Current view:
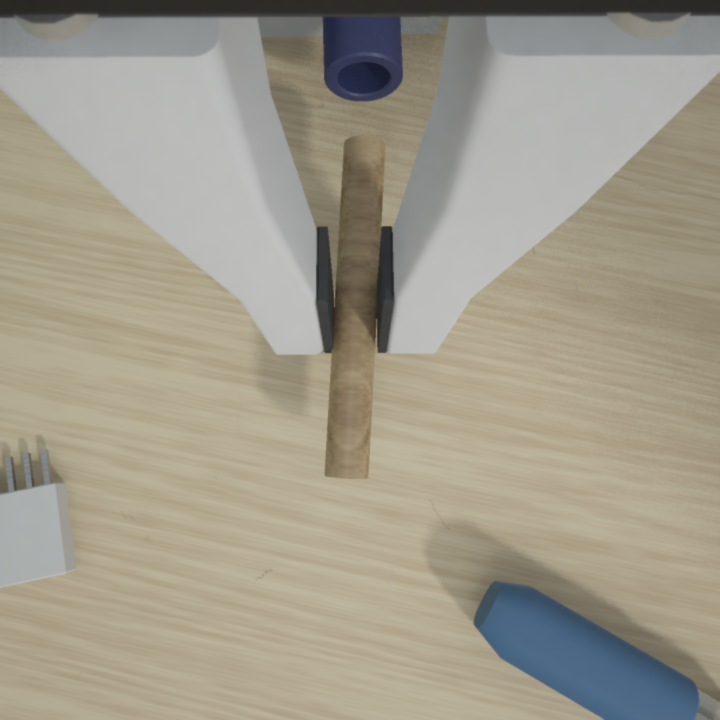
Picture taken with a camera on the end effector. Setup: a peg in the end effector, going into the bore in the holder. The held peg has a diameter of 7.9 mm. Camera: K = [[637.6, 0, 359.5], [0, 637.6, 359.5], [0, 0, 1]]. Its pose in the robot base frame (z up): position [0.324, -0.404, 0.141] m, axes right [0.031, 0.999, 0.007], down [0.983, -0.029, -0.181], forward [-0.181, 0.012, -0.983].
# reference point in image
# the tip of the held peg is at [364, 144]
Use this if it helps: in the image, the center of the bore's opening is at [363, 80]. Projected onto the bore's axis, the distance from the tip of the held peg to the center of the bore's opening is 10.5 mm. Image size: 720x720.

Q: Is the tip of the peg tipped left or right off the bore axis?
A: right
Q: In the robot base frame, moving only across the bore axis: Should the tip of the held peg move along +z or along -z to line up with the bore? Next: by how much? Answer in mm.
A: +z, 4.6 mm
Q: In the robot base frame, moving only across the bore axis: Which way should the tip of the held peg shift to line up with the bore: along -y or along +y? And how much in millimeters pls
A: +y, 0.1 mm
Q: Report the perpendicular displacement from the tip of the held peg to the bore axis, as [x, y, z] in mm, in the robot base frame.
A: [0.0, 0.1, 4.6]
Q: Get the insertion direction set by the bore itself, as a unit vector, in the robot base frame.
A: [-1.00, 0.00, 0.00]
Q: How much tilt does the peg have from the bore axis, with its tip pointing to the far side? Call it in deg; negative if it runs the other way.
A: -4
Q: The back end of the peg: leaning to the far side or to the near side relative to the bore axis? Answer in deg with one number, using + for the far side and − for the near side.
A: 4
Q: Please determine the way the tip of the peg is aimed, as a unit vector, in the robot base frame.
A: [-0.99, 0.08, 0.07]
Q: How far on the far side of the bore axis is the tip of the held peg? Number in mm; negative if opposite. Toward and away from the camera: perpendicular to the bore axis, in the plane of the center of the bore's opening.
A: 4.6
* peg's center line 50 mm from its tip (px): [350, 409]
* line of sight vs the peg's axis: 65 deg
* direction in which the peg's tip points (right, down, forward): [0.05, -0.99, 0.11]
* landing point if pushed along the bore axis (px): [362, 94]
